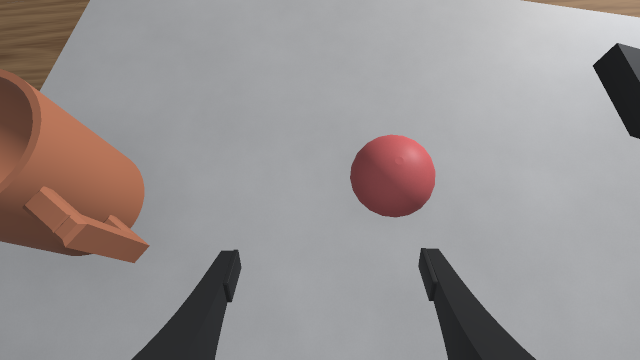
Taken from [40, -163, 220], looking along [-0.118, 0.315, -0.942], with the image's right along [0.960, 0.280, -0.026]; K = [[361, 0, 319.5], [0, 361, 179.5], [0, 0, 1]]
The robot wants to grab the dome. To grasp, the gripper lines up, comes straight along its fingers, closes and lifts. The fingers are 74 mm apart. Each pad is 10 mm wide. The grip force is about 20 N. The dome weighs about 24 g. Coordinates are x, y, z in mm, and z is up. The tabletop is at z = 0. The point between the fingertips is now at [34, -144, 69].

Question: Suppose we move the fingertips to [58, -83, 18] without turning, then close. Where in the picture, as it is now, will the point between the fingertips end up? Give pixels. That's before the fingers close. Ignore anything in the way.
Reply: [396, 180]

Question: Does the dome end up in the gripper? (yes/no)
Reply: no

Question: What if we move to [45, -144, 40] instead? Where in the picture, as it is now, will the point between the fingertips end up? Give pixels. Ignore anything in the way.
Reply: [351, 271]
